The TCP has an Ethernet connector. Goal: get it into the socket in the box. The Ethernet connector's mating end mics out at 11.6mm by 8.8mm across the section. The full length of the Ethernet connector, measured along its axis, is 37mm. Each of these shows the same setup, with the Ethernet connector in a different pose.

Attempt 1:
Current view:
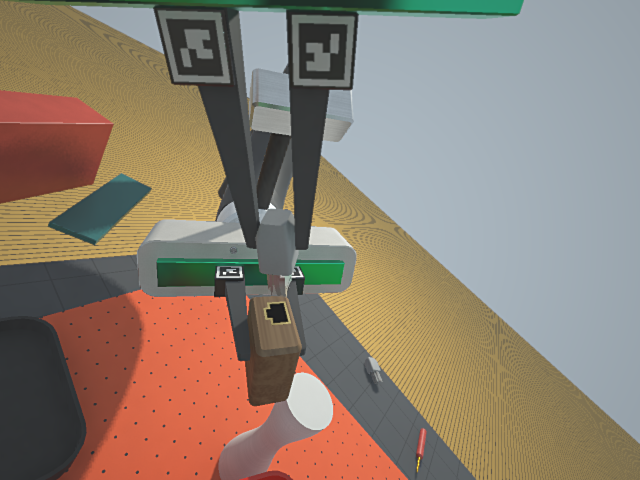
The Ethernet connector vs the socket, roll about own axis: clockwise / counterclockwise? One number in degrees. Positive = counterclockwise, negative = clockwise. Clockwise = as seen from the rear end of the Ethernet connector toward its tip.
-24

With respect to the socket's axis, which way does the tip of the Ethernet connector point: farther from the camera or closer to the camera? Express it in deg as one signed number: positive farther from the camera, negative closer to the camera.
4

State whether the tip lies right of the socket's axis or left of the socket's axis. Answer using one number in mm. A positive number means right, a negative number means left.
-0.7

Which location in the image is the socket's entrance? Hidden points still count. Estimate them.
(278, 312)

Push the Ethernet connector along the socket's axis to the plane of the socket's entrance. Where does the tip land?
(278, 308)

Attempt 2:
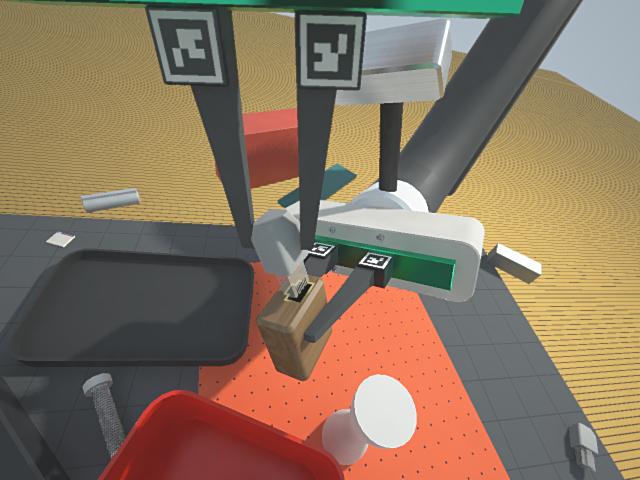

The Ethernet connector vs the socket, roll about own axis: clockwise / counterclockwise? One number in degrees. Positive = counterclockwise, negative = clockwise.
-3

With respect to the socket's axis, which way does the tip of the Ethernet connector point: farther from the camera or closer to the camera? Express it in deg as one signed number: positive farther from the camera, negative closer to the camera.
-2

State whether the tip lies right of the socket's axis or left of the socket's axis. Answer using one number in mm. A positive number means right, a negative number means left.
-0.8

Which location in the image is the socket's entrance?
(299, 291)

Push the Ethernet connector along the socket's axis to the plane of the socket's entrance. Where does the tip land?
(298, 294)

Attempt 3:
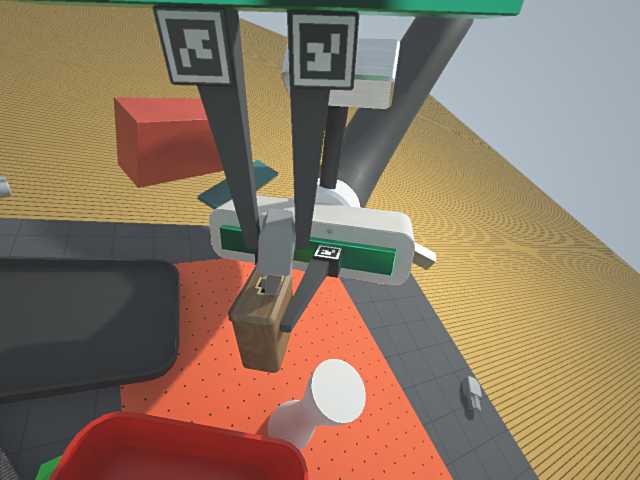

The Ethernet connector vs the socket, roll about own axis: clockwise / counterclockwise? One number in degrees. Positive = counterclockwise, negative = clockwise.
11

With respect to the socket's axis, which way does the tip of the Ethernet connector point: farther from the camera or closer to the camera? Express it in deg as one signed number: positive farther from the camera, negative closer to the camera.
3

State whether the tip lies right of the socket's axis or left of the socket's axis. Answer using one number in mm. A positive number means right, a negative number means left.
1.0

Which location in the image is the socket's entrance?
(271, 284)

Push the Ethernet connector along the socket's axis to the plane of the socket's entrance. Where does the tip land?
(274, 288)

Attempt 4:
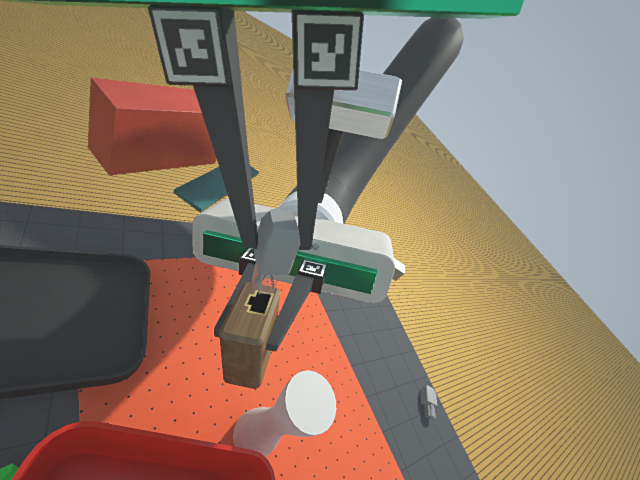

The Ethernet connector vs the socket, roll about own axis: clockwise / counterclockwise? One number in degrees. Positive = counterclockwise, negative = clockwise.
25

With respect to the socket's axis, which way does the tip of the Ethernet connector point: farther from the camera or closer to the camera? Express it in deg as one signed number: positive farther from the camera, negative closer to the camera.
3

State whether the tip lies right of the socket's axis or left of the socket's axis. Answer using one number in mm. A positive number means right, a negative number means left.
1.1

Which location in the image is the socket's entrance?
(260, 302)

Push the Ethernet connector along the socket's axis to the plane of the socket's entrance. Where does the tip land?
(263, 300)

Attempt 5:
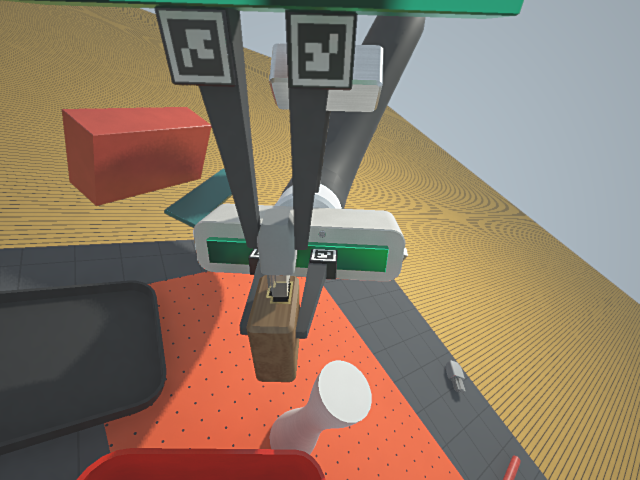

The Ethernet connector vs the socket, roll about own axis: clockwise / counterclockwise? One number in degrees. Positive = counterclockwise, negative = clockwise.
0

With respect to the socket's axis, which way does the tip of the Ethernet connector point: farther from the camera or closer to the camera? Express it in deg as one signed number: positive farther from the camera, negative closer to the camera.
0

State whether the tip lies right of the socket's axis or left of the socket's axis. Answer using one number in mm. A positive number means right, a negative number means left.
0.0

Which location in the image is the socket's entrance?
(282, 292)

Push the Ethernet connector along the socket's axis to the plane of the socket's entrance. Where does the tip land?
(282, 292)

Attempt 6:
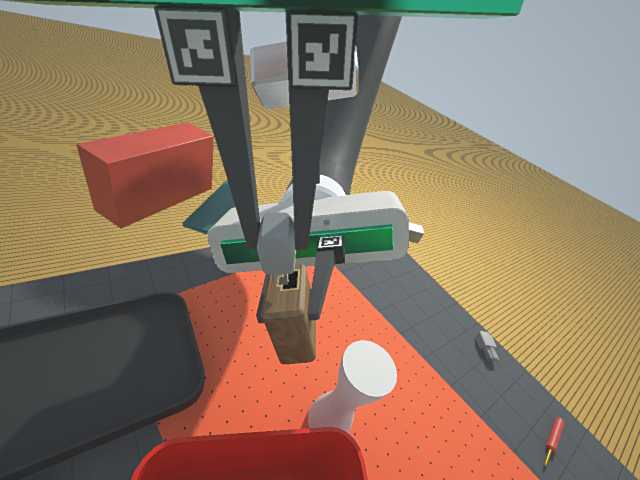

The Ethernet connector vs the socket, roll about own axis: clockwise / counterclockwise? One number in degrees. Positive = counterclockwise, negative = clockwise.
-1

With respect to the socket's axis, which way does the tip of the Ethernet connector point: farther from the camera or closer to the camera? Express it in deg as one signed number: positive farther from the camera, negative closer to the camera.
21

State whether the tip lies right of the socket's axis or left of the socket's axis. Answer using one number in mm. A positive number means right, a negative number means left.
-3.1

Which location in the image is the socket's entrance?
(290, 279)

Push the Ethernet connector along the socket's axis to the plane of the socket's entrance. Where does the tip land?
(284, 283)

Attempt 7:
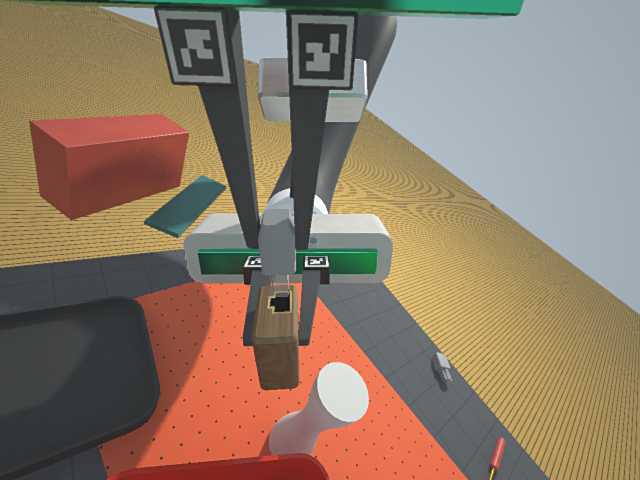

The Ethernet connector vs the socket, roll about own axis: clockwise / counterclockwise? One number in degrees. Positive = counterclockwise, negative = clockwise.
0

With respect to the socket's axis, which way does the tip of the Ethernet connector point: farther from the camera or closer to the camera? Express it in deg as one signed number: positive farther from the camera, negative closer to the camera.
0

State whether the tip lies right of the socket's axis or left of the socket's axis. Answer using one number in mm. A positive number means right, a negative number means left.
0.1

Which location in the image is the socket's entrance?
(282, 301)

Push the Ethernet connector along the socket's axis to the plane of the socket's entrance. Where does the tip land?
(282, 301)

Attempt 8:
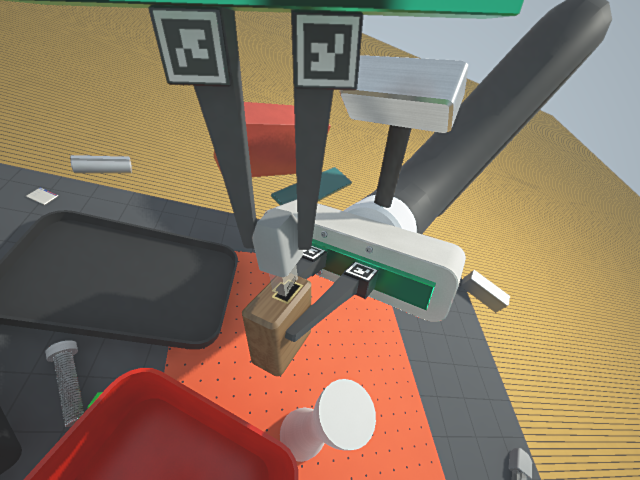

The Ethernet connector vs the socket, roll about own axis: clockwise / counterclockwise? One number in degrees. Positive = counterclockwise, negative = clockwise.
4

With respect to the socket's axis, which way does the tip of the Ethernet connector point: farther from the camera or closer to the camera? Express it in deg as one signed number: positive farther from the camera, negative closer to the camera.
3

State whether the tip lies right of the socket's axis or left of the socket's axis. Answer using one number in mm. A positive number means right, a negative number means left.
-0.9

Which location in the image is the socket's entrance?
(287, 291)

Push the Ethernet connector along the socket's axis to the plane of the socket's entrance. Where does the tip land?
(286, 296)
